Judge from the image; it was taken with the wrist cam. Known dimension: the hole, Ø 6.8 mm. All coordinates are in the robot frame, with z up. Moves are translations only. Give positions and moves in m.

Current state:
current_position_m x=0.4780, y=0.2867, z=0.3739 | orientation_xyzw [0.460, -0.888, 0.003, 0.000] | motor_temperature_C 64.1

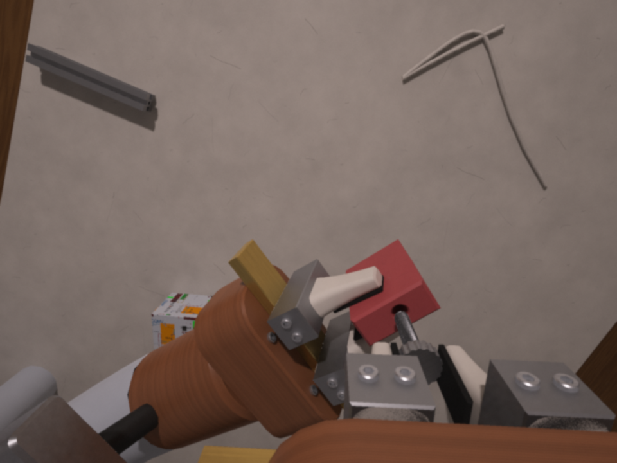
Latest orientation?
[0.460, -0.888, 0.003, 0.000]
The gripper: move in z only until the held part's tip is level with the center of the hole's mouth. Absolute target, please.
x=0.4780, y=0.2867, z=0.3700
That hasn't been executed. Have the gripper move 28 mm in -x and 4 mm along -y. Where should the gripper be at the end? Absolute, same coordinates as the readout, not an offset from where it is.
x=0.4500, y=0.2827, z=0.3739
